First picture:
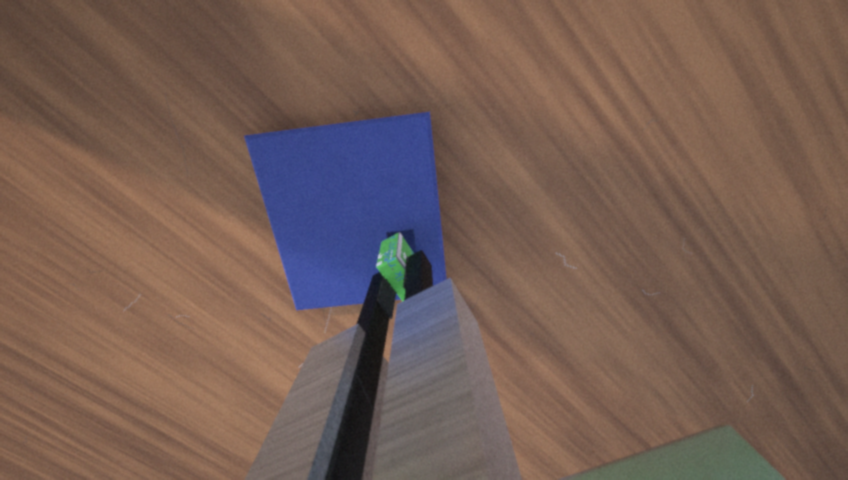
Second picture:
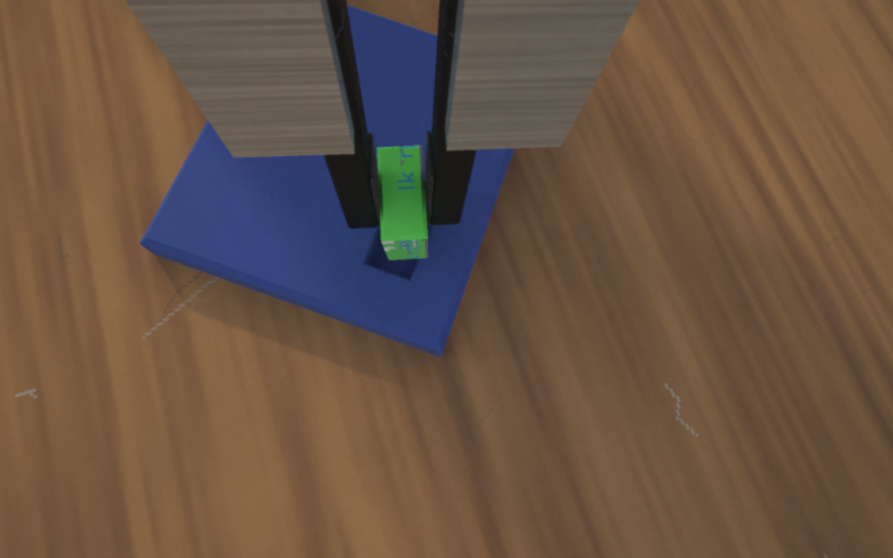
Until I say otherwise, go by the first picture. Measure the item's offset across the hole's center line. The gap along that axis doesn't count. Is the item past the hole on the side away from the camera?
No
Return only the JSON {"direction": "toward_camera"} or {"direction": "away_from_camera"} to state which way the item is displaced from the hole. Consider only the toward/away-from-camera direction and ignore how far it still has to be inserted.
{"direction": "toward_camera"}
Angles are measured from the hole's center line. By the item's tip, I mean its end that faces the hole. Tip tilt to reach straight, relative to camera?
7.7° away from the camera.
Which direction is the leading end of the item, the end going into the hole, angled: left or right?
left
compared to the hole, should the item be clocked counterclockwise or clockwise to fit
clockwise
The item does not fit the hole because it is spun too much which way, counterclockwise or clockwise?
counterclockwise
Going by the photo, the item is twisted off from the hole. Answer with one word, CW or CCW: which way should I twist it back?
CW
